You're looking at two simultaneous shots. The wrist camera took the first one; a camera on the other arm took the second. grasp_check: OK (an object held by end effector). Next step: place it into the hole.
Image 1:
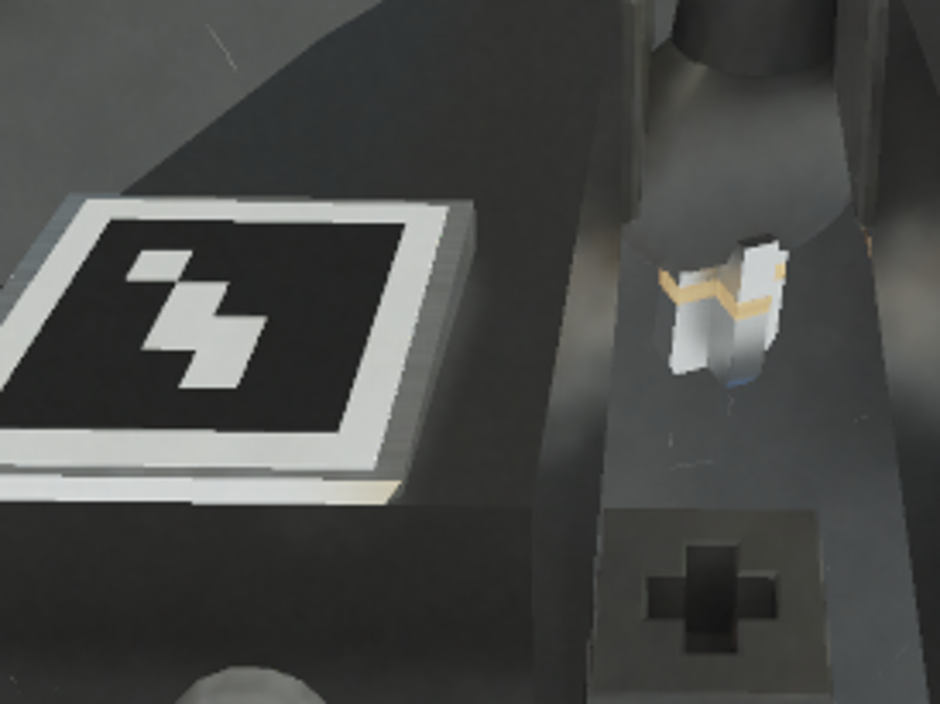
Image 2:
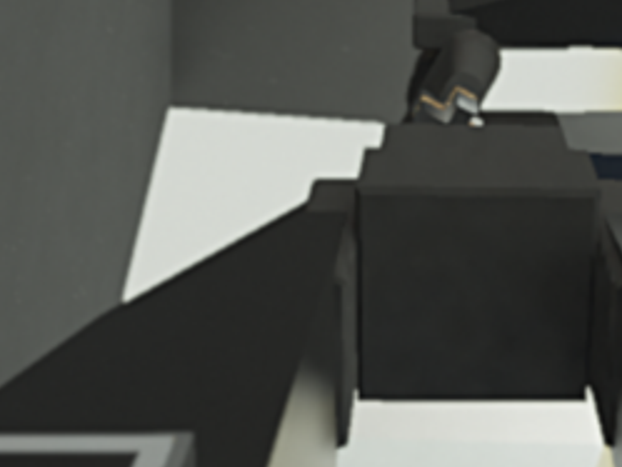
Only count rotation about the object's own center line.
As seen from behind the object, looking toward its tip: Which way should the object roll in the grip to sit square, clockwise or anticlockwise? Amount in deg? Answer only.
clockwise, 29°
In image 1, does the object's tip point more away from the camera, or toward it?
away
